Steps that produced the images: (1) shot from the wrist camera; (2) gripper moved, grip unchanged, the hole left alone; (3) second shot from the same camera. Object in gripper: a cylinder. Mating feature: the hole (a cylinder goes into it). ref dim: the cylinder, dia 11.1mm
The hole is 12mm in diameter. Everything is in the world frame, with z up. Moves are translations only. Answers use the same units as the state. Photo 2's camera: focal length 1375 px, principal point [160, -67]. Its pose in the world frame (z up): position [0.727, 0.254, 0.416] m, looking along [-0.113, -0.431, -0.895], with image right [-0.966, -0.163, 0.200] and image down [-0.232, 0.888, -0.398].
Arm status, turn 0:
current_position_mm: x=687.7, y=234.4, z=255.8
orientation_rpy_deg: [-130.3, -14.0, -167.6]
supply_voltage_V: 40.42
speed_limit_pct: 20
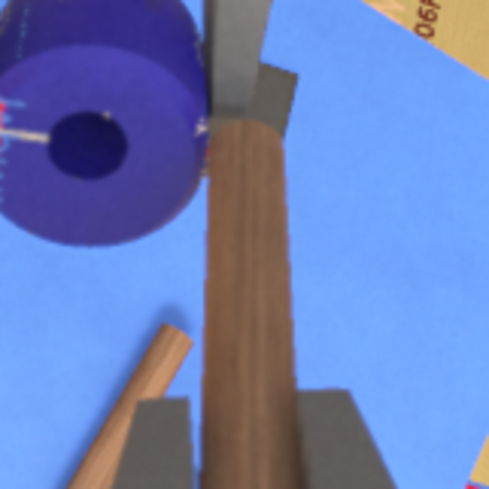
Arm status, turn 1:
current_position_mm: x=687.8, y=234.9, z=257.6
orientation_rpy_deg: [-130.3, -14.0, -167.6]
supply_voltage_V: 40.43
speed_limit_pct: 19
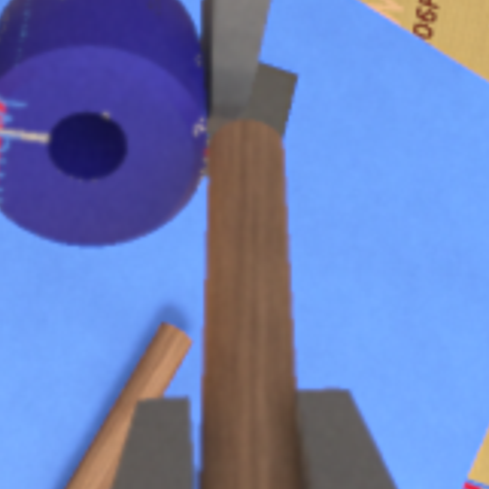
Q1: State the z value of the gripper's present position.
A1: 257.6 mm
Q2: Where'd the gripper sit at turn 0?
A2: x=687.7, y=234.4, z=255.8
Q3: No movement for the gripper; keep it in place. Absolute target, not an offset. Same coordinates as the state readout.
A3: x=687.8, y=234.9, z=257.6
